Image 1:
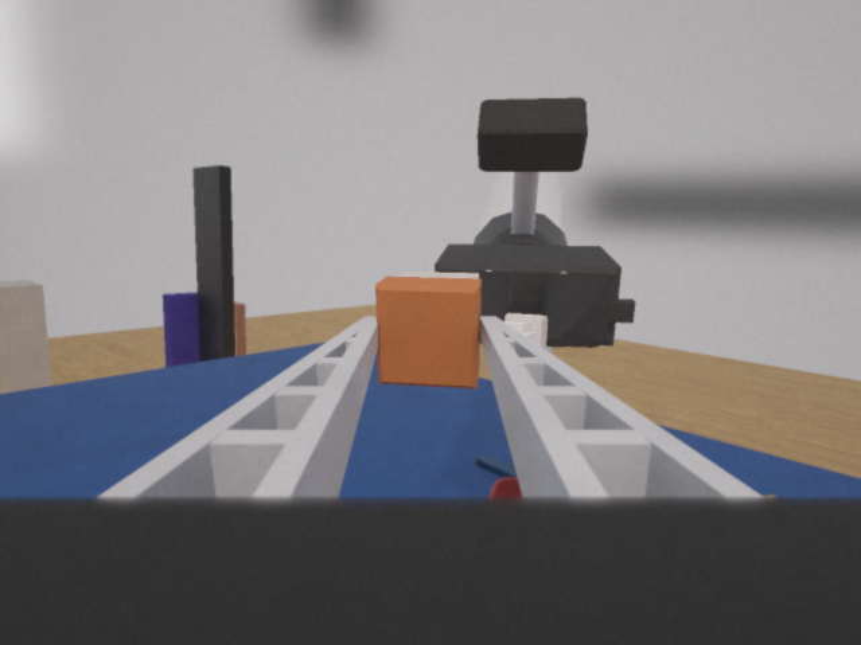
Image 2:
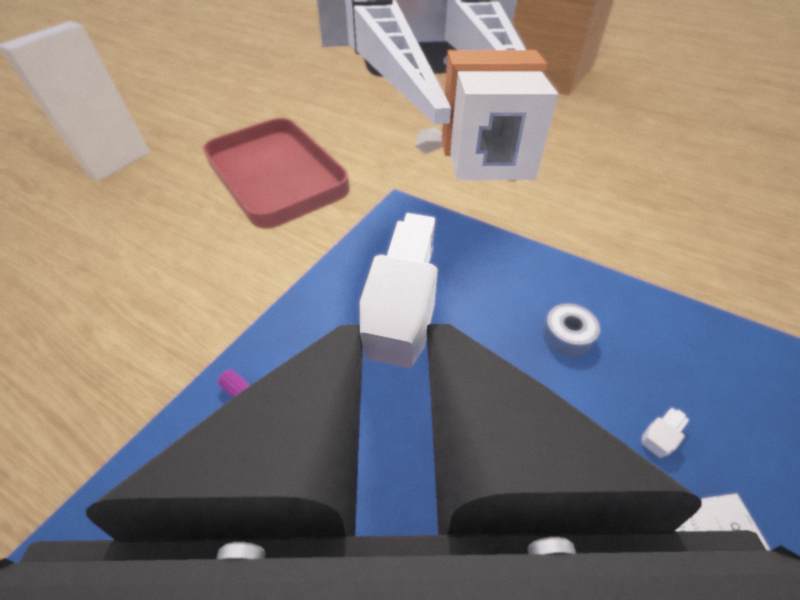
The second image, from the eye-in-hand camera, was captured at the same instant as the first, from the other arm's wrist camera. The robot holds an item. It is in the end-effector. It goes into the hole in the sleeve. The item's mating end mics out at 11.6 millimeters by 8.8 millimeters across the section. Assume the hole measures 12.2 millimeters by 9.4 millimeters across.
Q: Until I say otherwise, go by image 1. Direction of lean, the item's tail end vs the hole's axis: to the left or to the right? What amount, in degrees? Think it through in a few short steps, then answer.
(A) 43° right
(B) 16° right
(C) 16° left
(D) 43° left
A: Leading end at (512, 339)
30 mm back along its center line: (530, 337)
If it were straight, that would be at (511, 317)
The difference has a component of 22.2 px to the right
At about 2.61 px/mm, that's 22.2 / 2.61 = 8.5 mm
Its tail end leans asin(8.5 / 30) = 16° that way, so its leading end points to the left
Final answer: B

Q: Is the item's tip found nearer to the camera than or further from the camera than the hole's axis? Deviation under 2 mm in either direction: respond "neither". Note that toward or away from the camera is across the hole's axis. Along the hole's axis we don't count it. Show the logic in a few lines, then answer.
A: Image 1: leading end at (512, 339), hole at (441, 309)
Image 2: leading end at (420, 231), hole at (503, 140)
Let g be the gap along the axis, d the offset away from image 1's camera, and s the offset to the right in image 1
s ≈ 23.6 mm
In image 1 it looks 2.2 mm out along the axis: 0.26 g - 0.92 d + 0.28 s = 2.2
In image 2 it looks 10.1 mm out along the axis: 0.47 g + 0.83 d - 0.31 s = 10.1
Solving: g = 19.1 mm, d = 10.2 mm
Final answer: further

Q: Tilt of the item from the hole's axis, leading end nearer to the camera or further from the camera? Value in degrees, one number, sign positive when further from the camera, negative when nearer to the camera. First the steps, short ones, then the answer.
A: Leading end at (512, 339)
30 mm back along its center line: (530, 337)
If it were straight, that would be at (511, 317)
The difference has a component of 14.7 px further from the camera
At about 2.49 px/mm, that's 14.7 / 2.49 = 5.9 mm
Its tail end leans asin(5.9 / 30) = 11° that way, so its leading end points nearer to the camera
Final answer: -11

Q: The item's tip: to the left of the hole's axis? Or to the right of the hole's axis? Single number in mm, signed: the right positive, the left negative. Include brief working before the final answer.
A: Leading end at (512, 339), hole at (441, 309)
Gap along the axis ≈ 19.1 mm
Pushed straight in, it lands at (512, 358)
Its miss has a component of 79.7 px to the right
Scale that way ≈ 3.38 px/mm
Offset = 79.7 / 3.38 = 23.6 mm
Final answer: 23.6

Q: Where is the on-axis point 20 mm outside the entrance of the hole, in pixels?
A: (448, 296)

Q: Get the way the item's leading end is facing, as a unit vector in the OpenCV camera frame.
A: [-0.38, 0.00, -0.93]

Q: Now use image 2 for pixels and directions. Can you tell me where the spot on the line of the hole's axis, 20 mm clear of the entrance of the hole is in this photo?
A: (520, 180)

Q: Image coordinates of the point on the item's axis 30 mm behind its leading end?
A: (390, 339)

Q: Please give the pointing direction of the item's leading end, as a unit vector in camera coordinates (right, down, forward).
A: [0.23, -0.84, 0.49]

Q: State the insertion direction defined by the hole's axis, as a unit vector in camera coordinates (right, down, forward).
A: [-0.01, -0.71, 0.70]

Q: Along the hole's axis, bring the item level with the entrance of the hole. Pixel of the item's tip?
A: (417, 189)

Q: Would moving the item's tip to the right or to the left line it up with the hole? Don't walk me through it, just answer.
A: right

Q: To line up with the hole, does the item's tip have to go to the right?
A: yes
